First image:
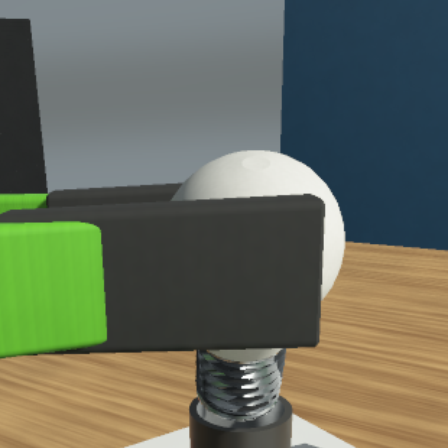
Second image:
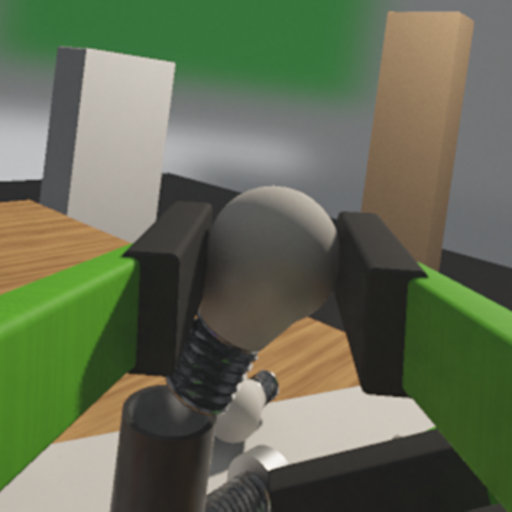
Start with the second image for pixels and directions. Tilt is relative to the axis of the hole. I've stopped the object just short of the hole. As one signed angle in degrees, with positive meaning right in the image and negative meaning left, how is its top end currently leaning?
22°
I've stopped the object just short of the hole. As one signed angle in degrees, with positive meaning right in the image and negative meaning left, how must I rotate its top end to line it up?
-22°
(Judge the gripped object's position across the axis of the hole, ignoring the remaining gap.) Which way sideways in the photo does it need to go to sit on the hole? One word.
left
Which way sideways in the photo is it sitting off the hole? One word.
right
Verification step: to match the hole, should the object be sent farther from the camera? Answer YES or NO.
YES
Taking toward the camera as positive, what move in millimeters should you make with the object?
-2 mm
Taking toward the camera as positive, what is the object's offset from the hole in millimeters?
2 mm
